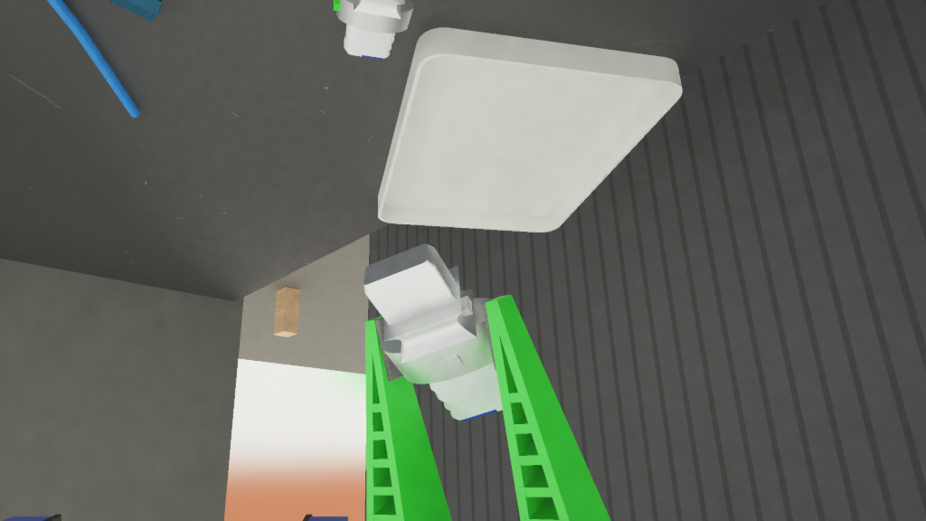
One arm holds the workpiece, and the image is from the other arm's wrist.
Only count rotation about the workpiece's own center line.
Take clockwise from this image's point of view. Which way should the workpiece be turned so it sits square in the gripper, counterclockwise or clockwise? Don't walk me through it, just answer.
Clockwise
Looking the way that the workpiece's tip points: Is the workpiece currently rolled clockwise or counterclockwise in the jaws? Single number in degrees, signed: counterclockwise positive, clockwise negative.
-18
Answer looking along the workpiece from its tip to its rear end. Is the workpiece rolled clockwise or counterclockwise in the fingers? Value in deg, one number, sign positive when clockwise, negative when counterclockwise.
-18
